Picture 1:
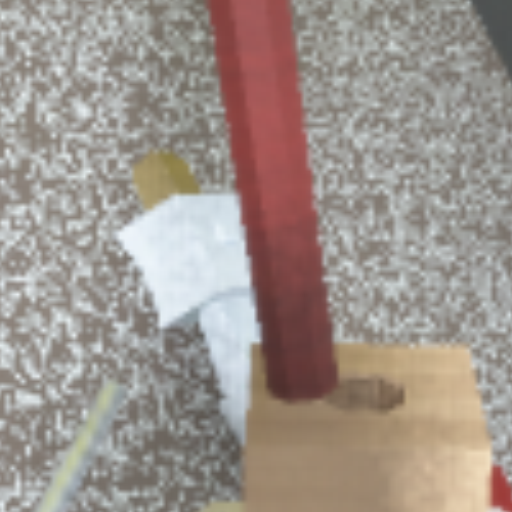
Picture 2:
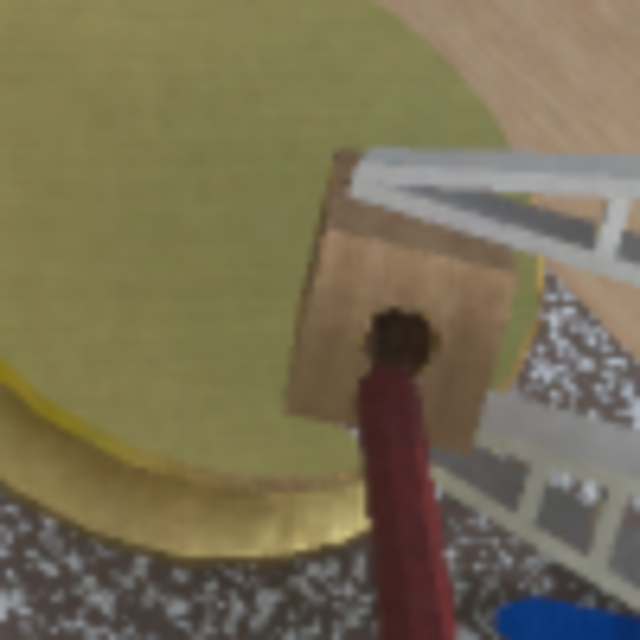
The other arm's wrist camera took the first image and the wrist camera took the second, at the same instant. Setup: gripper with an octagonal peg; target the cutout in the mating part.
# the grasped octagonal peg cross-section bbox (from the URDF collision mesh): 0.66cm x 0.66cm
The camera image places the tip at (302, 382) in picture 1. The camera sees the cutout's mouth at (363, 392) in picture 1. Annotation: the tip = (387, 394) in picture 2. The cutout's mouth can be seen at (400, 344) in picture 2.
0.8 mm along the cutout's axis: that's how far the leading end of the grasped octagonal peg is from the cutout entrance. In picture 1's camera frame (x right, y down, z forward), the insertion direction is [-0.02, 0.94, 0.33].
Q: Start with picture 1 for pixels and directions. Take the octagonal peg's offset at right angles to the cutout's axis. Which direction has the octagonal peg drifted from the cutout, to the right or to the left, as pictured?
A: It has drifted to the left.

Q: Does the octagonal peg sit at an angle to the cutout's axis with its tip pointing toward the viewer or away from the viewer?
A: away

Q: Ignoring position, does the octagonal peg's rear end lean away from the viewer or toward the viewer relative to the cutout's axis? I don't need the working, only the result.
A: toward

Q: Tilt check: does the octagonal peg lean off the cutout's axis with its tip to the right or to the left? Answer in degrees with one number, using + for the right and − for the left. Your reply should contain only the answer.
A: 8

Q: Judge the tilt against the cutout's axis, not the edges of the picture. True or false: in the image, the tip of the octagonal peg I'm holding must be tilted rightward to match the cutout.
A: False
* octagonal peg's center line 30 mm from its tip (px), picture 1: (259, 78)
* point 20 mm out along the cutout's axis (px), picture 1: (371, 186)
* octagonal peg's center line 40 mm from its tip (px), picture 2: (413, 599)
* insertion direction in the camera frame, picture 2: [-0.01, -0.25, 0.97]
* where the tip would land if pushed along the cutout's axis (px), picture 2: (387, 391)
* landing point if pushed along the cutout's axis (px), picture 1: (302, 390)
